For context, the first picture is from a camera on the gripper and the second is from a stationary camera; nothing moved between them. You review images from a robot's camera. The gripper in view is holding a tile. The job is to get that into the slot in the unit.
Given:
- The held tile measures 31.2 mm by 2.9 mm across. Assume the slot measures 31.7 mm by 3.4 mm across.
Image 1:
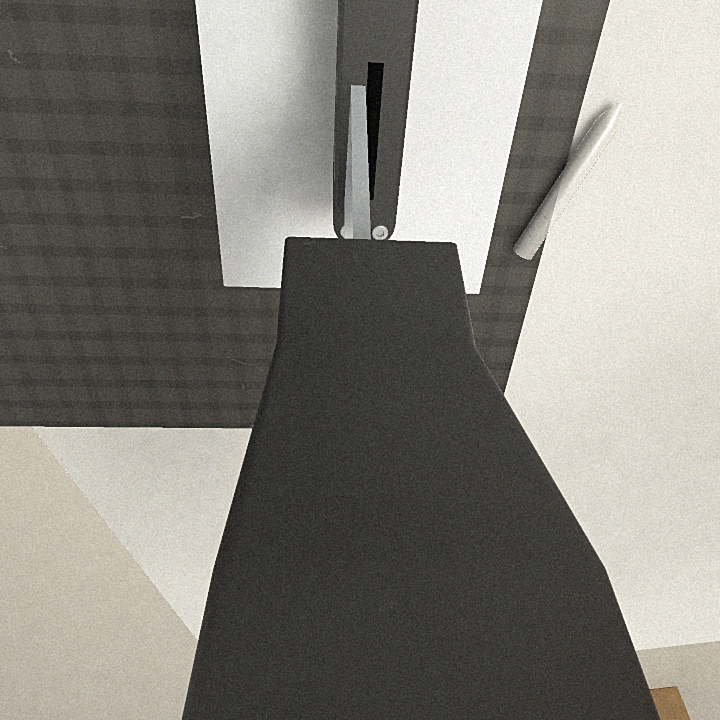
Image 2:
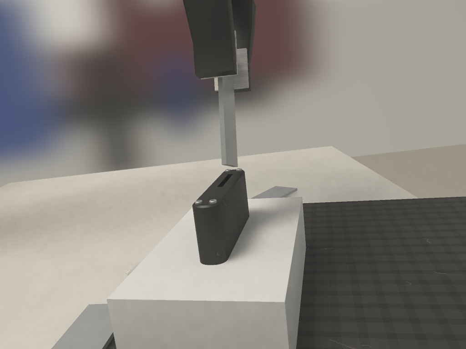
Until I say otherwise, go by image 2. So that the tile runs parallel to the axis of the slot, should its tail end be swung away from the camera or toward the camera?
Toward
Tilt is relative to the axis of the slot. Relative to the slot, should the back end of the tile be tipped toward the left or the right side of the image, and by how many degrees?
Toward the left side, 4 degrees
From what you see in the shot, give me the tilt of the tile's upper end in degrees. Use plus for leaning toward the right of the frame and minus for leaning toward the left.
4°
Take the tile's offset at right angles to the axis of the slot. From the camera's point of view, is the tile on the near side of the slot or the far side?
The near side.
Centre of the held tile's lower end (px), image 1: [353, 150]
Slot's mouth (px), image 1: [371, 136]
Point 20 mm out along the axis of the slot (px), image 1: [375, 172]
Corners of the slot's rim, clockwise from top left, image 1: [368, 62], [384, 62], [373, 200], [359, 199]
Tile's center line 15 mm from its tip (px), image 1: [354, 197]
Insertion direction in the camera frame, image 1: [-0.03, -0.65, 0.76]
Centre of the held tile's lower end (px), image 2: [230, 165]
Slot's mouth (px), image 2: [225, 180]
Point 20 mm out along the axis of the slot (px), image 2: [221, 149]
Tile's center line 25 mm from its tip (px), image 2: [228, 127]
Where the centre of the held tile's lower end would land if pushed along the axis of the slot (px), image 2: [231, 179]
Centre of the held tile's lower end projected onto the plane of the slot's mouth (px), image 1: [352, 135]
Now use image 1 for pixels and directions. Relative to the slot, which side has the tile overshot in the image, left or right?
Left
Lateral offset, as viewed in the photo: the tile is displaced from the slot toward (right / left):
Left
